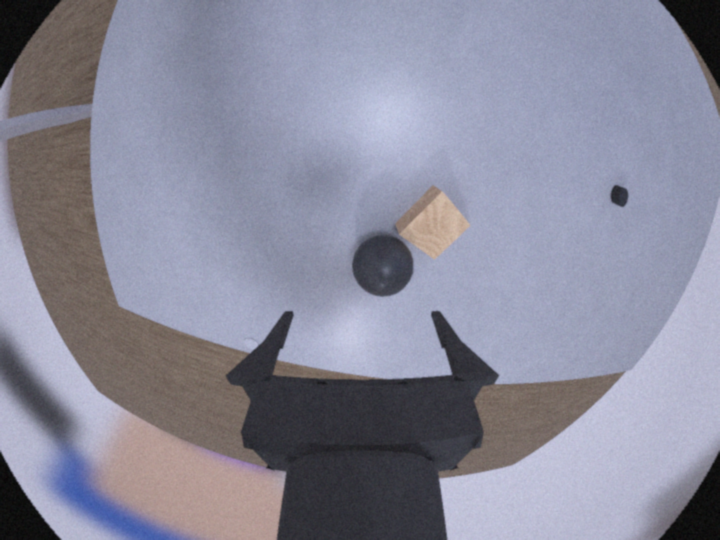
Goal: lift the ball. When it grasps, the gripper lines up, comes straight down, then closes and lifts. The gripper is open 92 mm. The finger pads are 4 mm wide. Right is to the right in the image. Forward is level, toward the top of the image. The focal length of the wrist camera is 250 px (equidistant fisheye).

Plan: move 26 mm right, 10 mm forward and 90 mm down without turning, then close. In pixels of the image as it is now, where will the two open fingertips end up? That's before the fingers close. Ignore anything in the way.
(340, 244) and (436, 244)

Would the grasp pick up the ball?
No.
